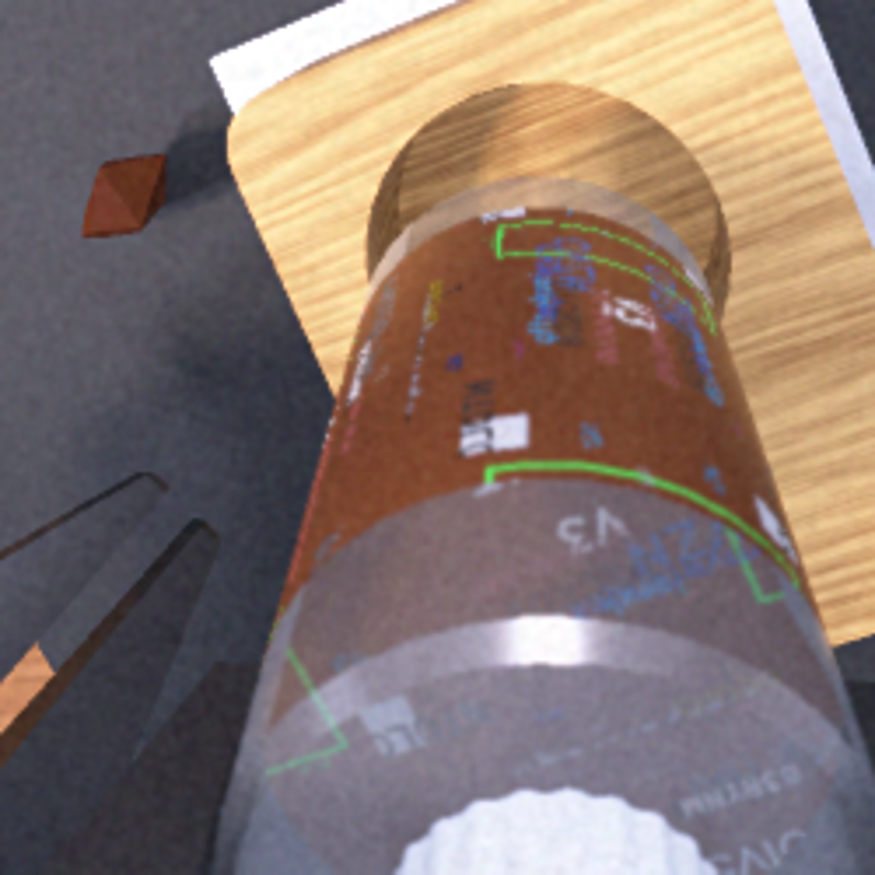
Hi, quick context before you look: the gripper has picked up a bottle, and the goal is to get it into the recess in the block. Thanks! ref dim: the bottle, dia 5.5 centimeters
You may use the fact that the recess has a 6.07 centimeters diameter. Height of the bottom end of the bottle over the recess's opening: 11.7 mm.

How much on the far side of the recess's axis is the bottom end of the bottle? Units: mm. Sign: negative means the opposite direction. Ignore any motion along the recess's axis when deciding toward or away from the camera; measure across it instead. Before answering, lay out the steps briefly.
Leading end at [537, 335], recess at [545, 261]
Gap along the axis ≈ 11.7 mm
Pushed straight in, it lands at [543, 306]
Its miss has a component of 44.0 px further from the camera
Scale that way ≈ 5.74 px/mm
Offset = 44.0 / 5.74 = 7.7 mm
Final answer: 7.7

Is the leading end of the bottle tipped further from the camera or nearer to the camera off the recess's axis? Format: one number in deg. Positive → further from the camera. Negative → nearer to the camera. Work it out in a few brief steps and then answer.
Leading end at [537, 335]
50 mm back along its center line: [544, 569]
If it were straight, that would be at [504, 519]
The difference has a component of 42.9 px further from the camera
At about 8.22 px/mm, that's 42.9 / 8.22 = 5.2 mm
Its back end leans asin(5.2 / 50) = 6° that way, so its leading end points nearer to the camera
Final answer: -6

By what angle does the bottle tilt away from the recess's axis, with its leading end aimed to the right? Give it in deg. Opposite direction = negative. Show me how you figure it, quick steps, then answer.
Leading end at [537, 335]
50 mm back along its center line: [544, 569]
If it were straight, that would be at [504, 519]
The difference has a component of 49.5 px to the right
At about 9.02 px/mm, that's 49.5 / 9.02 = 5.5 mm
Its back end leans asin(5.5 / 50) = 6° that way, so its leading end points to the left
Final answer: -6

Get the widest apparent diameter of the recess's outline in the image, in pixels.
367

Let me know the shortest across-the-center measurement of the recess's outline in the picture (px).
347

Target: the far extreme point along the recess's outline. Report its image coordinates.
[513, 429]

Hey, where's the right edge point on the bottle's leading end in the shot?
[697, 359]

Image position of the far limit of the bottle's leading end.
[509, 473]

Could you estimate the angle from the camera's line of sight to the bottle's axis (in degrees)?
30
